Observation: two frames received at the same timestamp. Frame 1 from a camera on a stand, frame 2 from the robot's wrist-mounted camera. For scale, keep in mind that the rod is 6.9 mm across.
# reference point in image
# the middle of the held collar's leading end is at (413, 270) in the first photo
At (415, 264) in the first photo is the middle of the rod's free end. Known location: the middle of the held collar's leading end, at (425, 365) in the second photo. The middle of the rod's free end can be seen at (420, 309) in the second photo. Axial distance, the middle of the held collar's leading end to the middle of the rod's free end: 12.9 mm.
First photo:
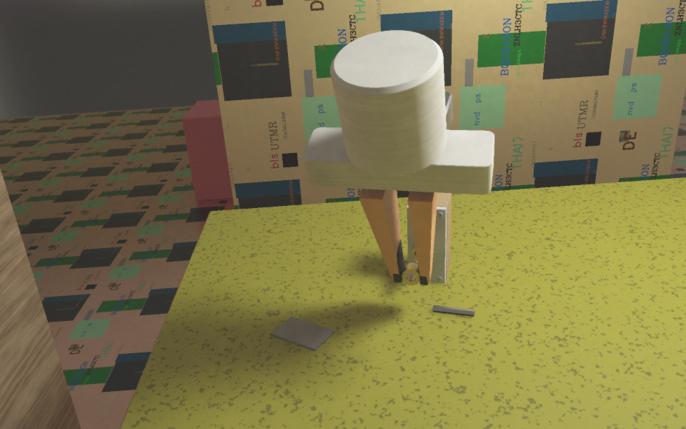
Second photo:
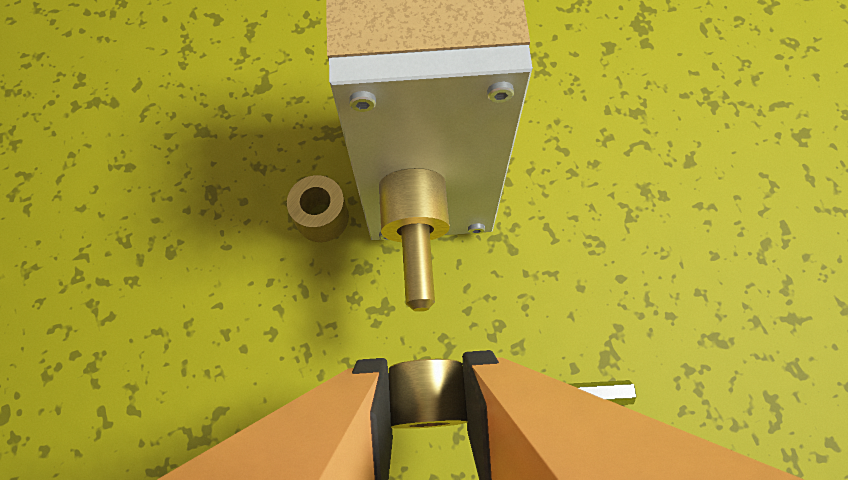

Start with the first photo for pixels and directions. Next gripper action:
It's lined up and straight, so guide it straight on.
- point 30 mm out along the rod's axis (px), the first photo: (410, 279)
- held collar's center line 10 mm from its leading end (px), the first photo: (411, 275)
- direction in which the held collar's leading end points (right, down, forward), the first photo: [0.28, -0.40, 0.87]
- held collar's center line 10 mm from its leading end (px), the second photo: (428, 411)
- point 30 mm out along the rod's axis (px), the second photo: (430, 445)
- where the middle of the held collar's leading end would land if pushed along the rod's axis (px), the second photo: (421, 309)
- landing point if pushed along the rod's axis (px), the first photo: (415, 263)
